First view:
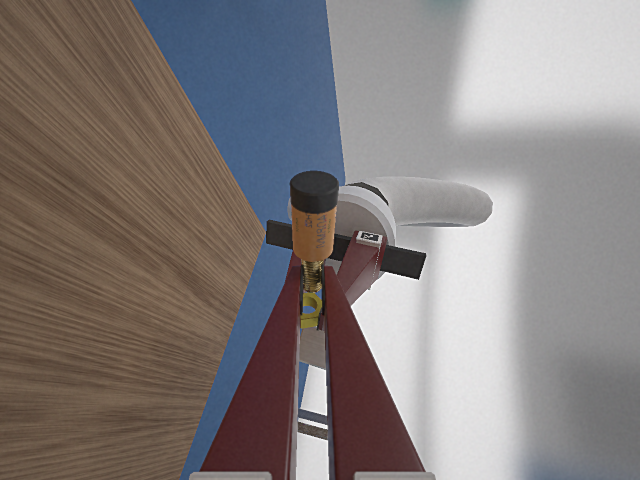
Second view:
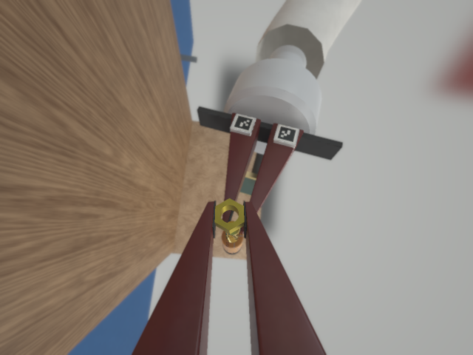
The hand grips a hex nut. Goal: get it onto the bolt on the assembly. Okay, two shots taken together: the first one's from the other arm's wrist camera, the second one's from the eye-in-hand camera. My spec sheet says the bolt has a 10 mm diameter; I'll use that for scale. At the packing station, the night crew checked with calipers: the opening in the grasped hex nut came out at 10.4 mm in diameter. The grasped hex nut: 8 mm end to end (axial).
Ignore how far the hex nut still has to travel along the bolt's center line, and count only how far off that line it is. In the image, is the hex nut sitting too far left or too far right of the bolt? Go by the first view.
Left
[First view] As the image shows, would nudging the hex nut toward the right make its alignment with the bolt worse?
No
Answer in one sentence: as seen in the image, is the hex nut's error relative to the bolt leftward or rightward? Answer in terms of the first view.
Its error is leftward.
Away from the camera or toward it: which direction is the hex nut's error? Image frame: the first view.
Toward the camera.
